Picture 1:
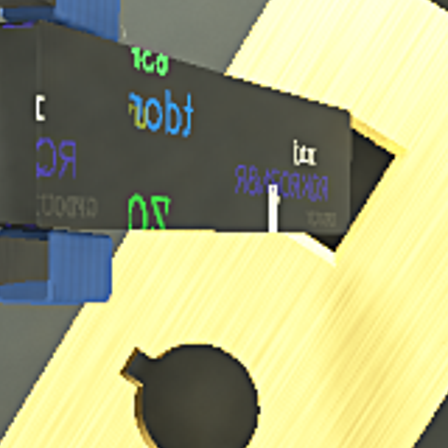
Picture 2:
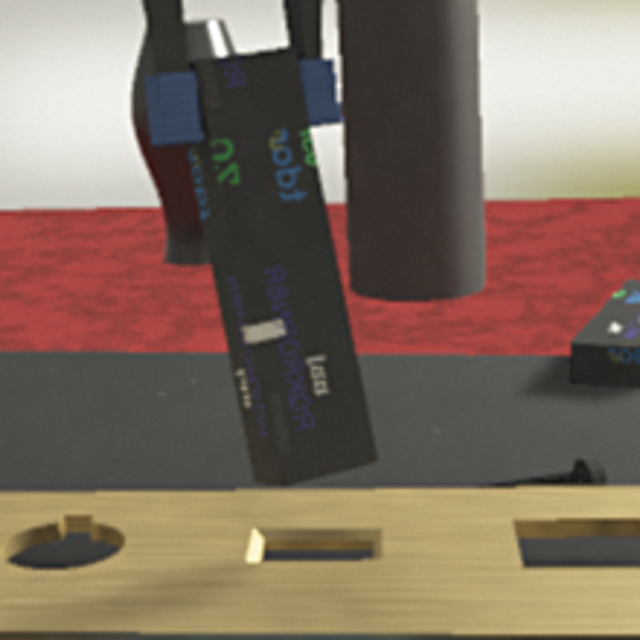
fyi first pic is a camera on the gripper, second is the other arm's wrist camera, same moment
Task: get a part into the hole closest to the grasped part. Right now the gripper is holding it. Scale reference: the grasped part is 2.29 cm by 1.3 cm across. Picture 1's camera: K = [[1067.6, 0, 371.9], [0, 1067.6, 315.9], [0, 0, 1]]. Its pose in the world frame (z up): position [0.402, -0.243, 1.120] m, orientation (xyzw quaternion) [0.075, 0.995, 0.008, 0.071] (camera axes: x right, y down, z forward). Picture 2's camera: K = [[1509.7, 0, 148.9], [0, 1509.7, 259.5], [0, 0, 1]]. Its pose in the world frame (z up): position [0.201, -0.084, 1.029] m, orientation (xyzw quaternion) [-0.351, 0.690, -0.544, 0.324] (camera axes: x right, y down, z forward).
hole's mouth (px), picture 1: (335, 185)
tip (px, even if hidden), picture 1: (319, 173)
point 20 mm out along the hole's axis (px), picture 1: (316, 175)
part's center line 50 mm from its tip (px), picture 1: (176, 152)
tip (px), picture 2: (316, 473)
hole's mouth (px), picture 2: (316, 543)
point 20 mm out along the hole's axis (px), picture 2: (312, 453)
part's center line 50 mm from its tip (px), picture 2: (268, 238)
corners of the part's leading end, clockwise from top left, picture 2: (257, 483), (348, 459), (375, 462), (282, 487)
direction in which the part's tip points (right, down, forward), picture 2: [0.20, 0.98, -0.01]
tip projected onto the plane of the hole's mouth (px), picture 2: (319, 542)
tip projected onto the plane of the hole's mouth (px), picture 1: (334, 181)

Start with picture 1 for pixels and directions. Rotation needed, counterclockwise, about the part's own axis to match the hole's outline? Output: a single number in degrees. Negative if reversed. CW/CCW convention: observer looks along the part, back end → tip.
-31

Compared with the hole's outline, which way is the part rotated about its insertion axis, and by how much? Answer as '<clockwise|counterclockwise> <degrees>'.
counterclockwise 31

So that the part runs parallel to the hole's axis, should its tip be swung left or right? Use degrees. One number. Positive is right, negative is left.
-14

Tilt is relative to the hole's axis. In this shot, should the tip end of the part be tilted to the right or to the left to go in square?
It should be tilted to the left.

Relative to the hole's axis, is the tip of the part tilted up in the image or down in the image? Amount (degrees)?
up, 2 degrees

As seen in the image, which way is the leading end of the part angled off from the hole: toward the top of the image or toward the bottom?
top
